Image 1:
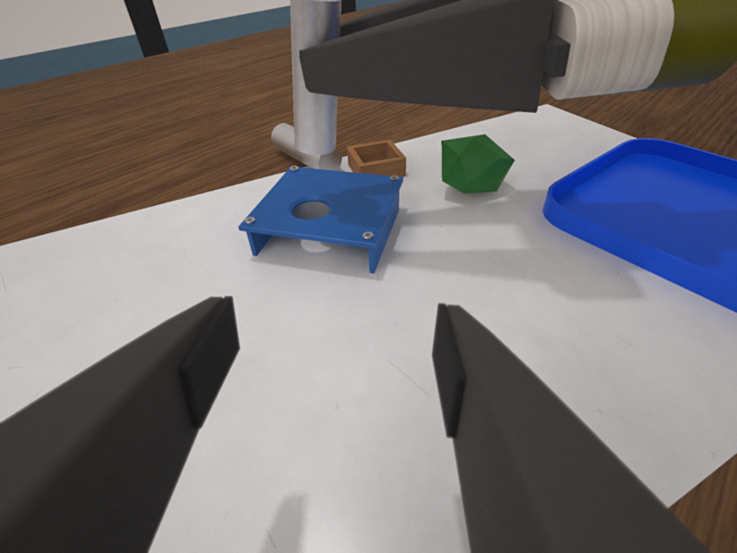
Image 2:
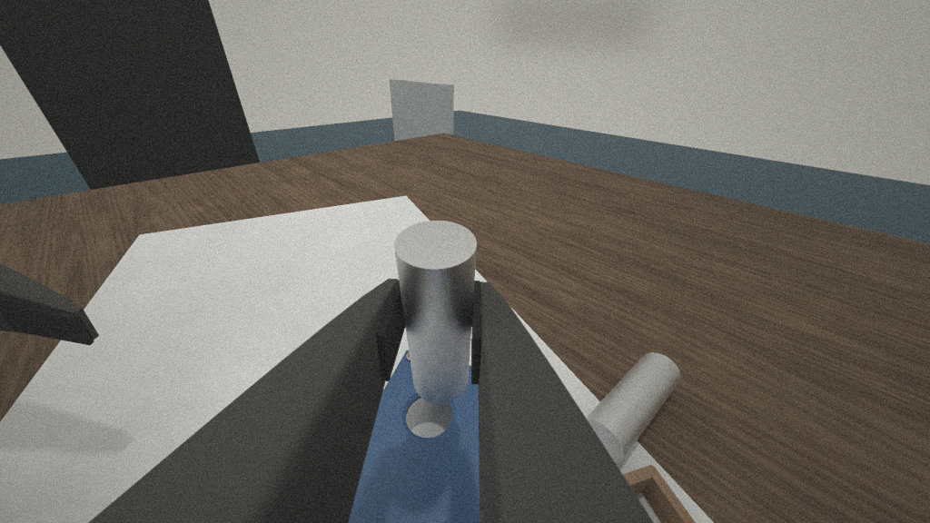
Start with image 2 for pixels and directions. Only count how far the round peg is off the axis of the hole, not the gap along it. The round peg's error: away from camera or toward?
Toward the camera.
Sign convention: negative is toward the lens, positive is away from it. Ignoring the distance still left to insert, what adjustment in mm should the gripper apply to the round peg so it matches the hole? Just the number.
7.6
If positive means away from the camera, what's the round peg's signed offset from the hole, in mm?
-7.6 mm
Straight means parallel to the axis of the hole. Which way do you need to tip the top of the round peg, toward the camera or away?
away
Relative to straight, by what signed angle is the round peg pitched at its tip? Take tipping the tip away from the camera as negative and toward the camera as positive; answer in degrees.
-7.1°
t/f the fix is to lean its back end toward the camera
false
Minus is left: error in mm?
6.3 mm
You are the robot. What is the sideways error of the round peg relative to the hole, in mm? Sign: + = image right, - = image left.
+6.3 mm
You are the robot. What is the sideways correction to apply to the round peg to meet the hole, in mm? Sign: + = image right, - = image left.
-6.3 mm
